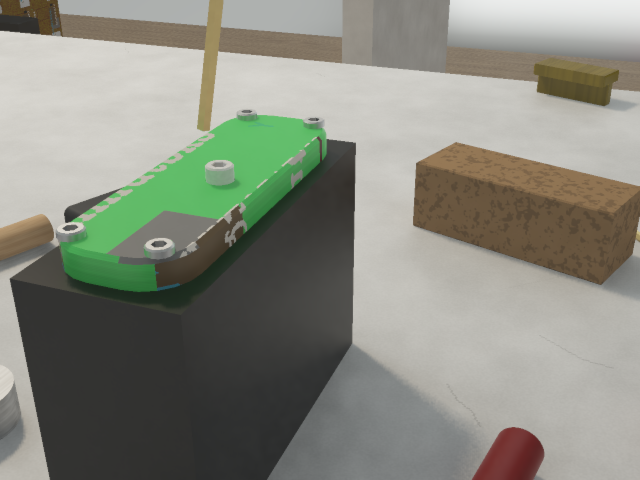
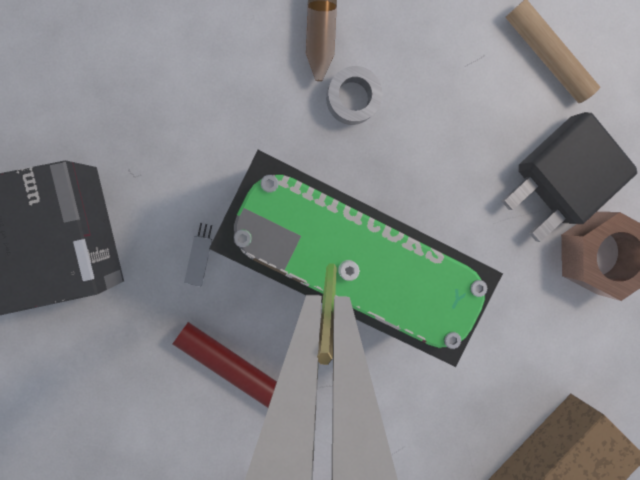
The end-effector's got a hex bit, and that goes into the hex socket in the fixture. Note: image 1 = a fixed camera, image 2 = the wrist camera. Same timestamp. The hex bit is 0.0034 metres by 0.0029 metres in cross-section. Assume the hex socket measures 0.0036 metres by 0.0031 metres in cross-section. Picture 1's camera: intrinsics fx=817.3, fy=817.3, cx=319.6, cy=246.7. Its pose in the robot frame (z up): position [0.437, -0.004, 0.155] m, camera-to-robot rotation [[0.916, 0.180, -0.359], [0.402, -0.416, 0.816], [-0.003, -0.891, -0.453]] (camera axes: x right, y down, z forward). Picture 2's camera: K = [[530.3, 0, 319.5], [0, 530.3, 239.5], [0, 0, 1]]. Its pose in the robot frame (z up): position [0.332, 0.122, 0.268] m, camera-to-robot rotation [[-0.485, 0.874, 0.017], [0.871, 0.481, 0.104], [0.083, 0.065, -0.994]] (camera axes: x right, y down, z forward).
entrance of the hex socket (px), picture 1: x=219, y=164
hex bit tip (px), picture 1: x=203, y=128
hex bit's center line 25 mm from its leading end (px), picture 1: x=214, y=21
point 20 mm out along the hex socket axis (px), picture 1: x=214, y=83
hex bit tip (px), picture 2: x=331, y=267
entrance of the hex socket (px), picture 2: x=349, y=271
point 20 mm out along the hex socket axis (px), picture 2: x=358, y=278
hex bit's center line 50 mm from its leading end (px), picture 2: x=327, y=325
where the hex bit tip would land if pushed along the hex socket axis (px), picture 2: x=327, y=263
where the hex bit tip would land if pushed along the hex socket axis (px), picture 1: x=206, y=176
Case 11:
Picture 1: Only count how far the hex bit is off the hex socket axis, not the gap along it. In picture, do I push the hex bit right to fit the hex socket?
Yes
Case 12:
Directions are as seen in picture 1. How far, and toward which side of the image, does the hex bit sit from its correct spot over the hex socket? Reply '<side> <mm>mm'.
left 3.1mm
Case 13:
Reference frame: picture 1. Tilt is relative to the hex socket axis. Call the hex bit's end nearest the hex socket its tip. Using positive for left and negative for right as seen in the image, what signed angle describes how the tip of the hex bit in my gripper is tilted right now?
9°
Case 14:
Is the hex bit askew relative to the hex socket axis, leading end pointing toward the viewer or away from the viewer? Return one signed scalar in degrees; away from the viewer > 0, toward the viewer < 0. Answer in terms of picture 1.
8
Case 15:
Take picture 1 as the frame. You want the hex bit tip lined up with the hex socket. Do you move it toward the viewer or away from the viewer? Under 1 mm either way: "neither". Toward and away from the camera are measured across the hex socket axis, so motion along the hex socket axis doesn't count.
away
